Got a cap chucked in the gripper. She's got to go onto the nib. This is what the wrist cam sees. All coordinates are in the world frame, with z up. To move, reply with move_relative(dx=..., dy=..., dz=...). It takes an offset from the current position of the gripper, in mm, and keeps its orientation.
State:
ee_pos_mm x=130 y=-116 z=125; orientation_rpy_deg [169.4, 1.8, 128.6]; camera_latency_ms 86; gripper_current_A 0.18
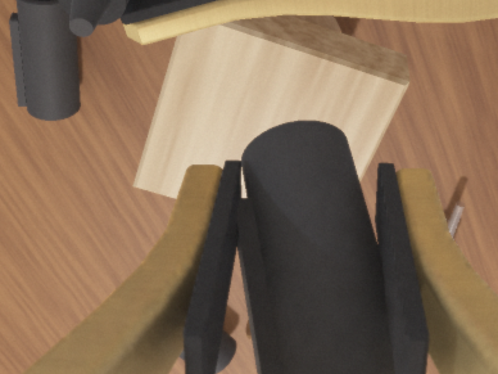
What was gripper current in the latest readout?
0.18 A
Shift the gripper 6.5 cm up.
move_relative(dx=0, dy=0, dz=65)
